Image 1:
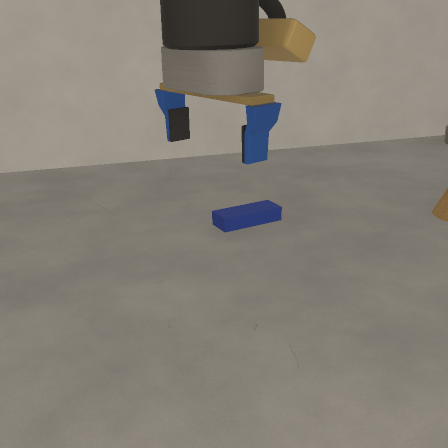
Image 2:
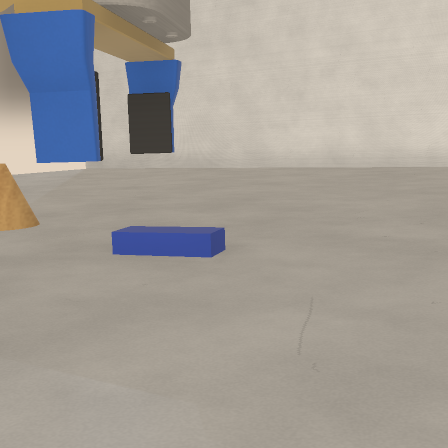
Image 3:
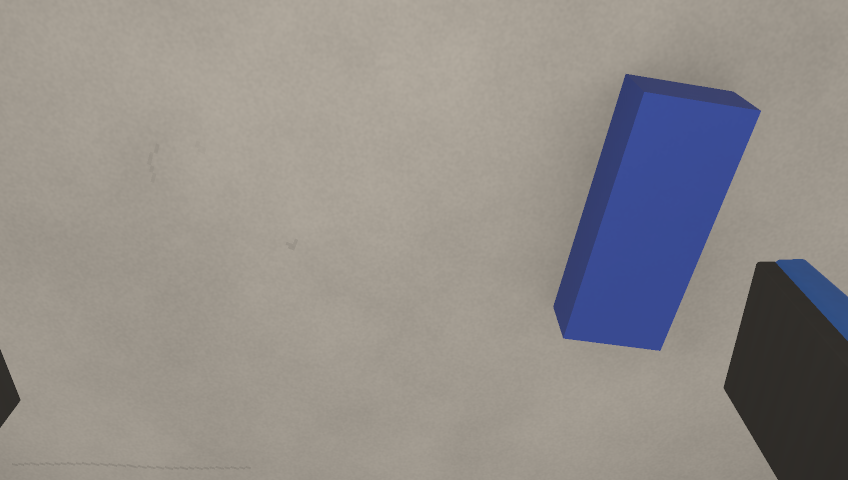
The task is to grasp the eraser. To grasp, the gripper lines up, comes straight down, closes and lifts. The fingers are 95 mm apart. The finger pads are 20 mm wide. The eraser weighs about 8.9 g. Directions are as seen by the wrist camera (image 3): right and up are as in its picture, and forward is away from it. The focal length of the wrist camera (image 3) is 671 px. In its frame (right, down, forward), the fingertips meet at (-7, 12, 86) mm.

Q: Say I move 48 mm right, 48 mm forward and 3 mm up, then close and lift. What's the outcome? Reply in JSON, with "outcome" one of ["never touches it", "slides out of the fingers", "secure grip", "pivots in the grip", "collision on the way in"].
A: {"outcome": "secure grip"}

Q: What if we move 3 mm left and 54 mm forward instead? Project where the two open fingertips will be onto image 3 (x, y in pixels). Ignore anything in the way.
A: (149, 301) and (604, 293)
